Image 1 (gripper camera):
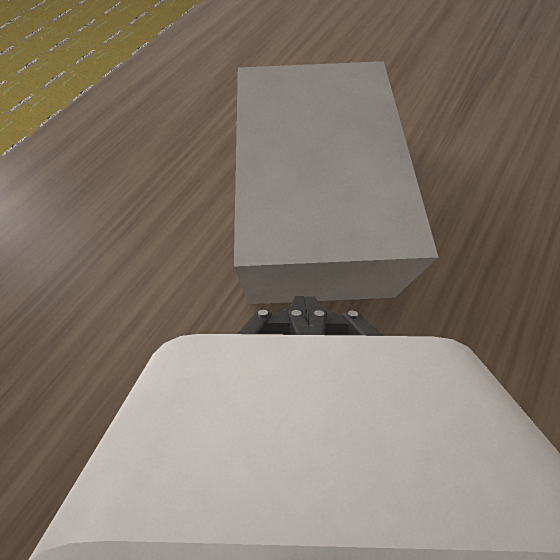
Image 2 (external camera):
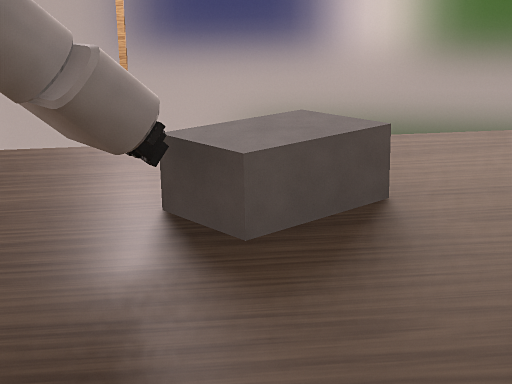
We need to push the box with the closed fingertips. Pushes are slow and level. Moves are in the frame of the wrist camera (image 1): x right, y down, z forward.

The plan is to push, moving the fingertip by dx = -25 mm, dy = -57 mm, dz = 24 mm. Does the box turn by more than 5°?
Yes.

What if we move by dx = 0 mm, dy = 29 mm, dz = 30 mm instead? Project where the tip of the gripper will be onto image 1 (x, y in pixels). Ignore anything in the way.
[299, 351]

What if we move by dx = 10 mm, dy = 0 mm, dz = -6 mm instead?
[323, 313]

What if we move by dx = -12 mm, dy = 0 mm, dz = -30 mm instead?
[281, 319]

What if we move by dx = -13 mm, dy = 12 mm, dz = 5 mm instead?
[280, 332]
